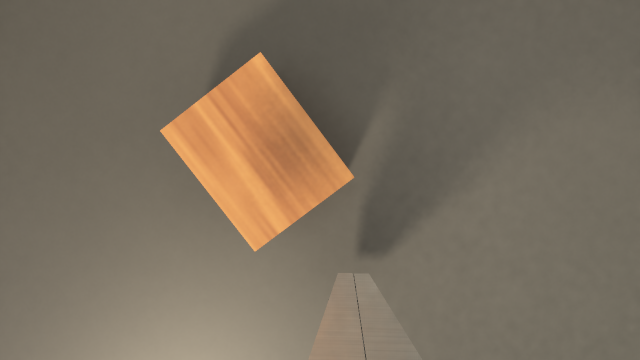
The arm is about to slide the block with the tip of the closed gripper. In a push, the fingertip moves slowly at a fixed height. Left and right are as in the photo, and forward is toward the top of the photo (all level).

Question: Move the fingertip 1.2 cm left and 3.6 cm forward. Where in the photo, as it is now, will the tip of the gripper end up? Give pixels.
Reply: (309, 170)

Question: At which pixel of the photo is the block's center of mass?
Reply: (264, 152)

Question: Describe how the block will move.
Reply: It slides, and turns counterclockwise by about 15° (seen from above).

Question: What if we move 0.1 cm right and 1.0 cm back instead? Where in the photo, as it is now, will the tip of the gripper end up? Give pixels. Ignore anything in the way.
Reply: (356, 326)

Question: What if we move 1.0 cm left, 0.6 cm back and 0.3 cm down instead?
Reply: (318, 310)
